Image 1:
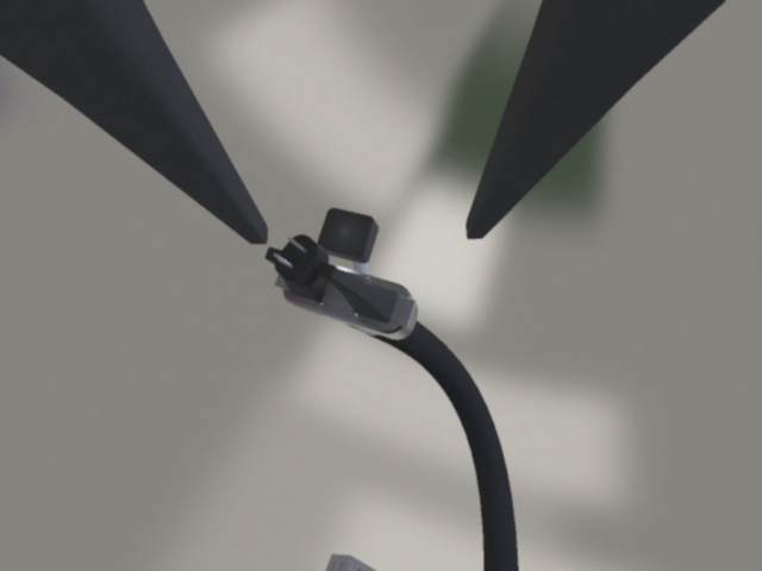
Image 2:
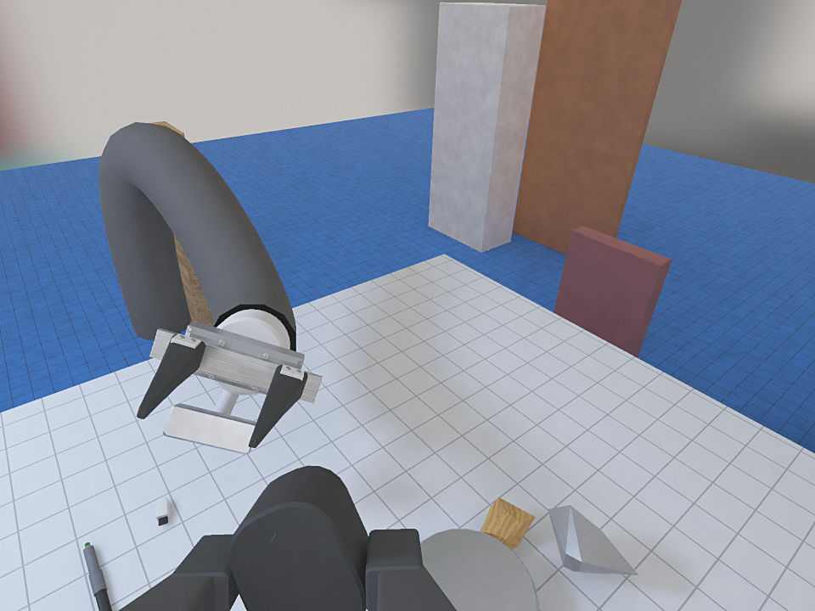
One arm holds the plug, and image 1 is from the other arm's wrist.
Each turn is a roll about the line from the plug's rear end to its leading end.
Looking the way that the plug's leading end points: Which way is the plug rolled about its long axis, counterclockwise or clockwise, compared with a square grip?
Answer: counterclockwise
